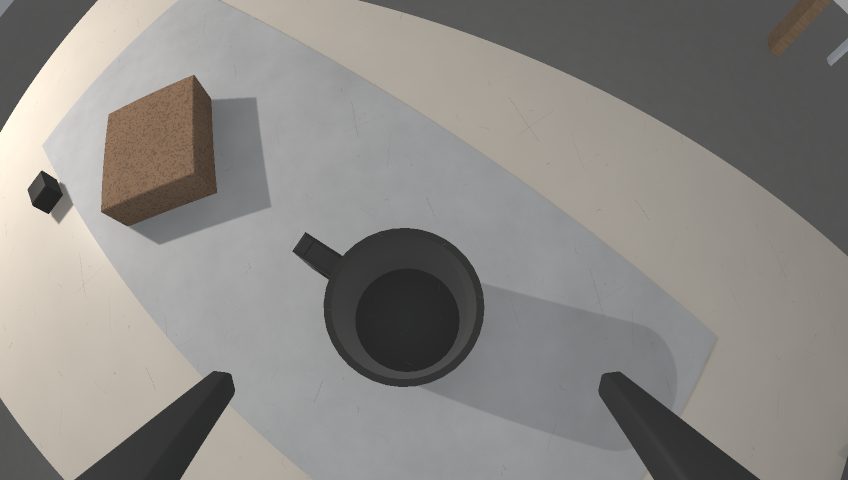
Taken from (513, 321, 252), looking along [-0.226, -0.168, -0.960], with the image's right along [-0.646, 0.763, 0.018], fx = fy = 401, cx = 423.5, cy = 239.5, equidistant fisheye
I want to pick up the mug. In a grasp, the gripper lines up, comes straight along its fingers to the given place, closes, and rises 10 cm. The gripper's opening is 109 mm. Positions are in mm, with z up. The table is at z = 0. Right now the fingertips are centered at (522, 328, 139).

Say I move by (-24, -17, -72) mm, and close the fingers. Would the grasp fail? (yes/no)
no

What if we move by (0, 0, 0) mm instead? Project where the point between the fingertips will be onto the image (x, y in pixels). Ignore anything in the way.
(417, 392)

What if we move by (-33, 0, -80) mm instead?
(460, 324)
